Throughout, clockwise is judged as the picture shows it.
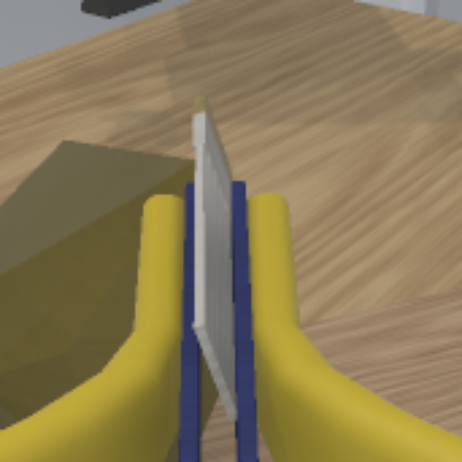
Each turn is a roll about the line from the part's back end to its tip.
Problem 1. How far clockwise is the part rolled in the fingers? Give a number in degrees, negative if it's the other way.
-16
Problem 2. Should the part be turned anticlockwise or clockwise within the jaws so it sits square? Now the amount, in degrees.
16° clockwise
